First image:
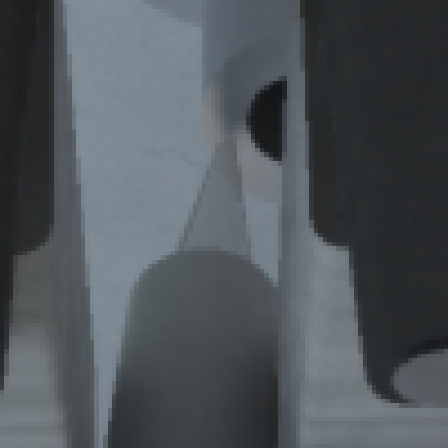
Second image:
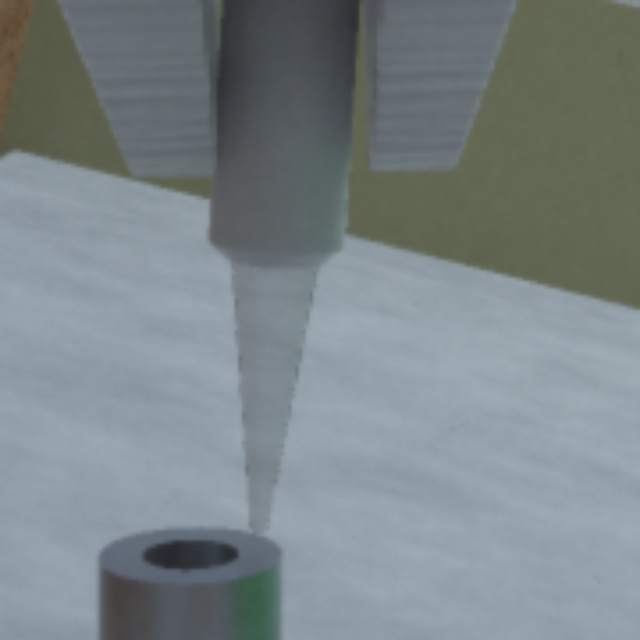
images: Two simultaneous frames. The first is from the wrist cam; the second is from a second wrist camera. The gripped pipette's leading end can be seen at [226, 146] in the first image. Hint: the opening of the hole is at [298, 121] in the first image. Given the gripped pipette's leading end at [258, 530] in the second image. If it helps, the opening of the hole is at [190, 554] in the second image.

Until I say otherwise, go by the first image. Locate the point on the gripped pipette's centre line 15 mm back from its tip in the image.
[209, 292]

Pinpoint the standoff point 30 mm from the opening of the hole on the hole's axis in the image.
[313, 434]

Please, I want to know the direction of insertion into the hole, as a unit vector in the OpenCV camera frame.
[-0.03, -0.58, 0.81]

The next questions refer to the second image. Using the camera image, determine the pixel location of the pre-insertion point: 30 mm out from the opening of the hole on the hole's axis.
[188, 45]

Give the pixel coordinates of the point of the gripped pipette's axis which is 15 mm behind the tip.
[274, 279]

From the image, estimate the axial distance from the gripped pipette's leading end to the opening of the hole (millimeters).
1.1

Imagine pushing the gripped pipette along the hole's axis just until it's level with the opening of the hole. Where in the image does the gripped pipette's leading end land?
[258, 548]

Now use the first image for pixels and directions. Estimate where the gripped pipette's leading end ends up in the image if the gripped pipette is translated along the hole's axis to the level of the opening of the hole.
[226, 137]

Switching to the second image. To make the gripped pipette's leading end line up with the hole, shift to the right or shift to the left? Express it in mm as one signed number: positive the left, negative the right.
4.0

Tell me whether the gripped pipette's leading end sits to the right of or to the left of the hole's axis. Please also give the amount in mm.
4.0 mm right

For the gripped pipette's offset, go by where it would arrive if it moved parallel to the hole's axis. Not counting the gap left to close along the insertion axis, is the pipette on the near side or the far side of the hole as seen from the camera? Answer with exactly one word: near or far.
far

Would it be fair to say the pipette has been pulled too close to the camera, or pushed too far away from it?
pushed

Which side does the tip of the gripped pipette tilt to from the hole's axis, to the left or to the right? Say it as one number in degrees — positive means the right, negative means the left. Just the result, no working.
-4

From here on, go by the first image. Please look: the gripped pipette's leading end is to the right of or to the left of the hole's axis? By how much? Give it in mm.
4.0 mm left
